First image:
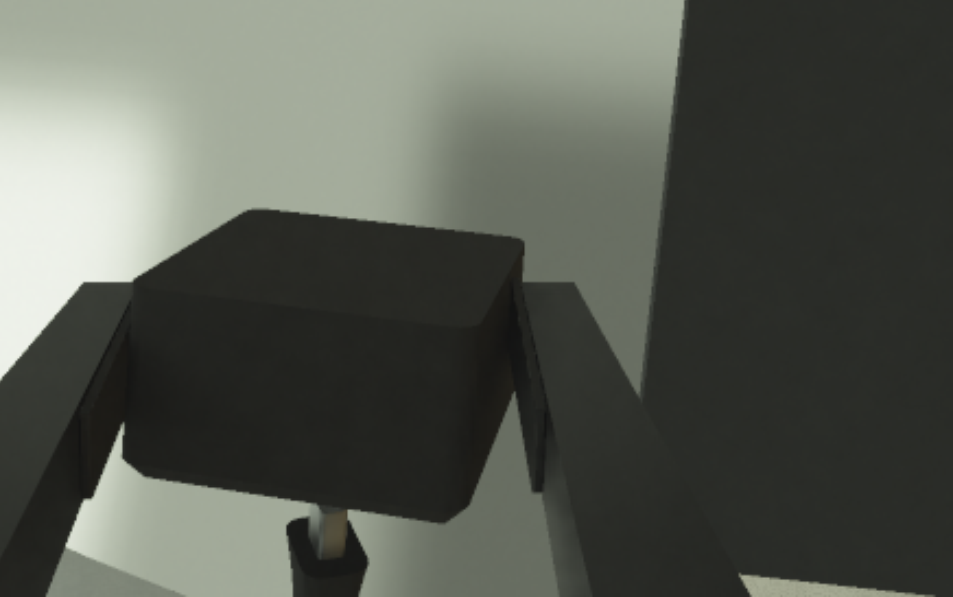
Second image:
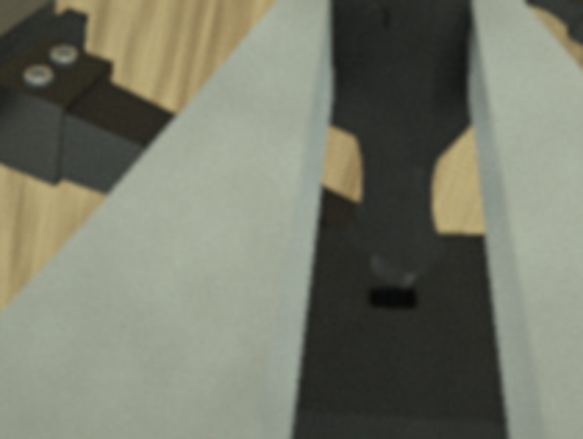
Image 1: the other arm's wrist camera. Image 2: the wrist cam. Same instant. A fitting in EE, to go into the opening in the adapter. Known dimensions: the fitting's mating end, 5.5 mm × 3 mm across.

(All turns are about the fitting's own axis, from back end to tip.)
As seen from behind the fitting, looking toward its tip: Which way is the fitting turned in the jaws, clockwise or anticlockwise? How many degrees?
32° clockwise

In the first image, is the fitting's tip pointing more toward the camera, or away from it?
Toward

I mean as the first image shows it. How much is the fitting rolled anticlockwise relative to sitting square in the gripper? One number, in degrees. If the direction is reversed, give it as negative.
32
